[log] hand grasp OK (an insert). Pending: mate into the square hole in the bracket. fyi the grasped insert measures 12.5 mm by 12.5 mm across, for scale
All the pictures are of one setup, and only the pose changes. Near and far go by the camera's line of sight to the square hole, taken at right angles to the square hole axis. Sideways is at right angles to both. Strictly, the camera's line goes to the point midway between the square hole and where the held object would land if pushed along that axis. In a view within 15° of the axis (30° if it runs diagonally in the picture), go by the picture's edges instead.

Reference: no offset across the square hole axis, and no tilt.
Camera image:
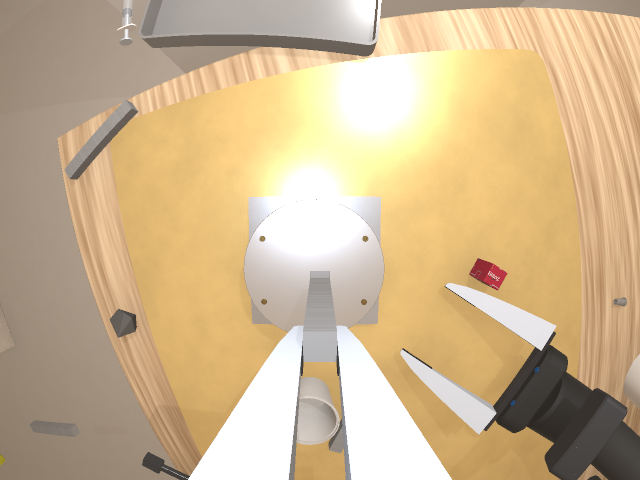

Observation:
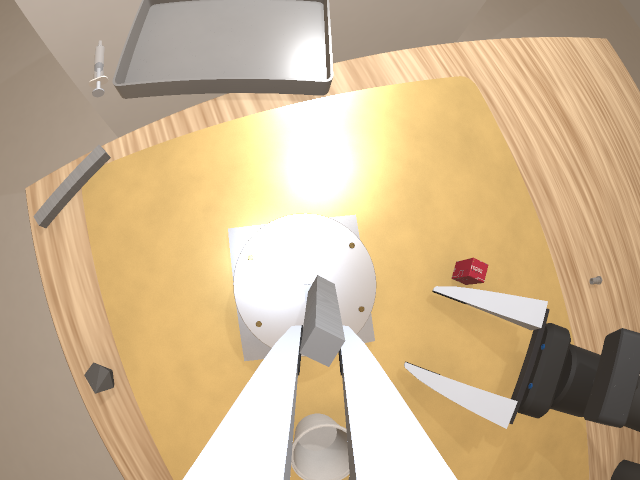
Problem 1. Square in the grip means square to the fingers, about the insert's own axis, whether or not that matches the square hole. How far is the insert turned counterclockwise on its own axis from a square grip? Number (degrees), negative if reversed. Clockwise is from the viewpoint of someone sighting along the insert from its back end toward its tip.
-28

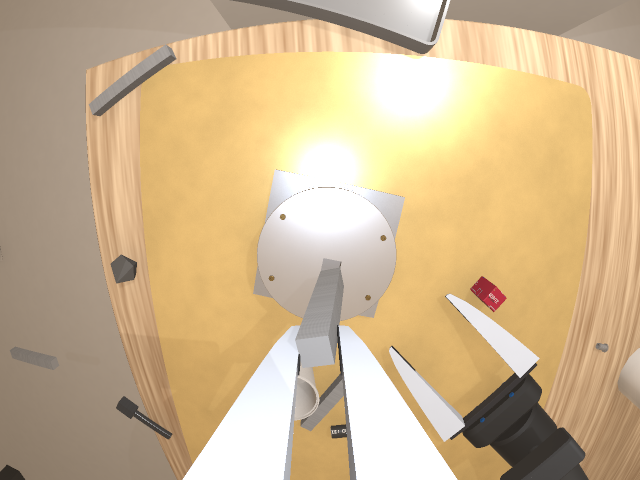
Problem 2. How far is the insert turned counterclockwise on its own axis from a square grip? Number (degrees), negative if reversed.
+12

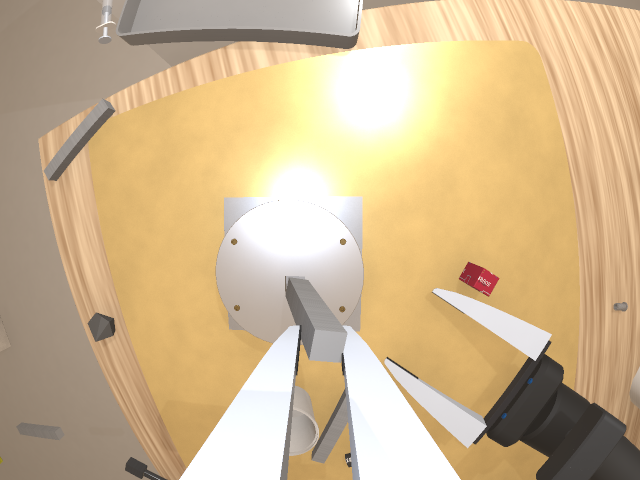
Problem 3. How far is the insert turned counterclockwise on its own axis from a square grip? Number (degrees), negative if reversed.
-11

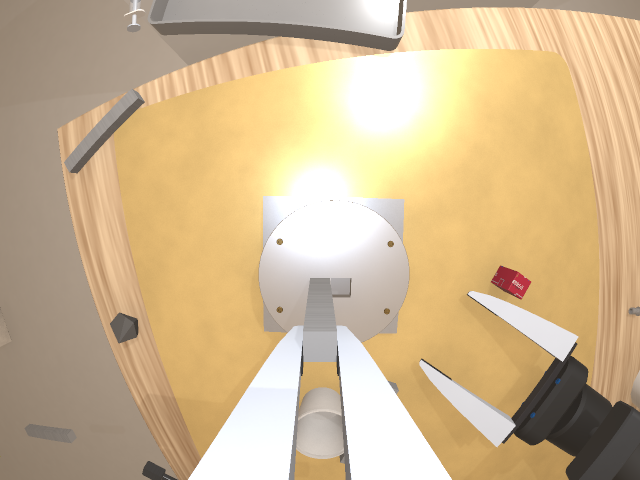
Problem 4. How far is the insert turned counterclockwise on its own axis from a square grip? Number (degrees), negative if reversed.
0

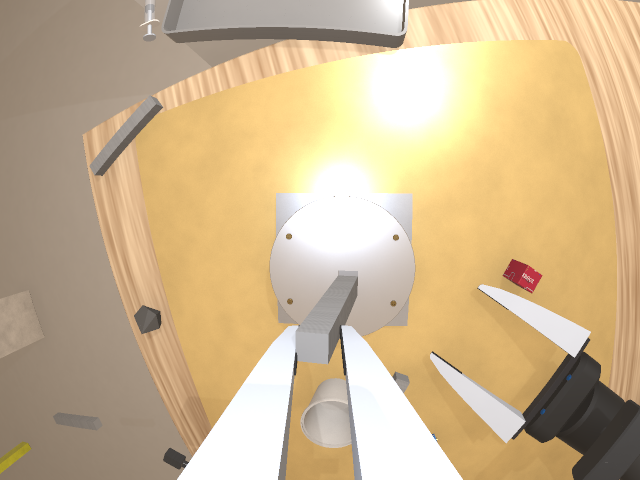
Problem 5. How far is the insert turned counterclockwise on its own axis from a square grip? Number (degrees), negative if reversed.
0

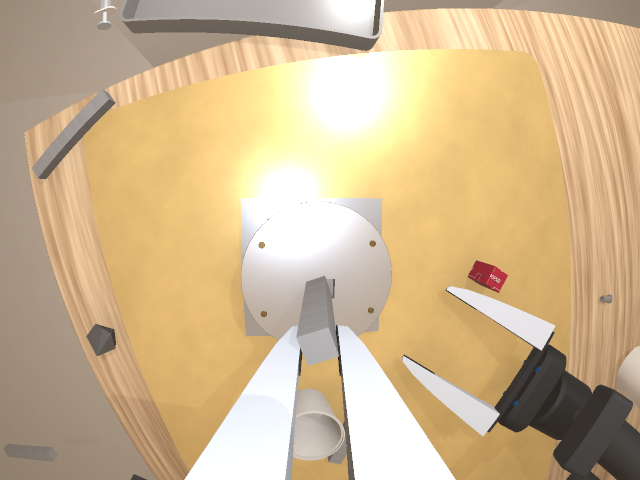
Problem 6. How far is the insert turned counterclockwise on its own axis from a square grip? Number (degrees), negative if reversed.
+19

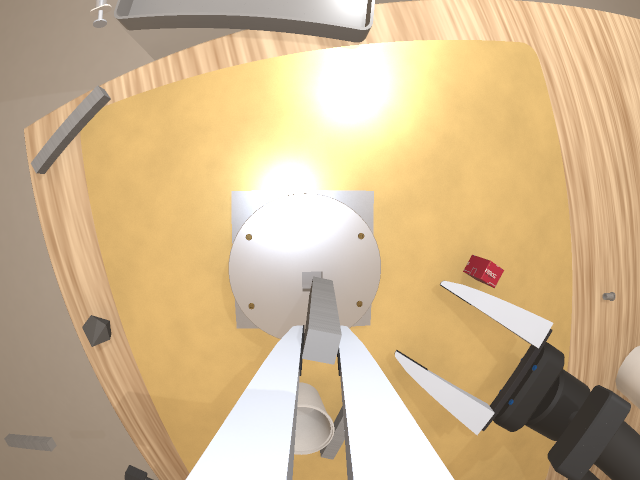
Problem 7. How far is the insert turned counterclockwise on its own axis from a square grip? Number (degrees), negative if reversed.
-12
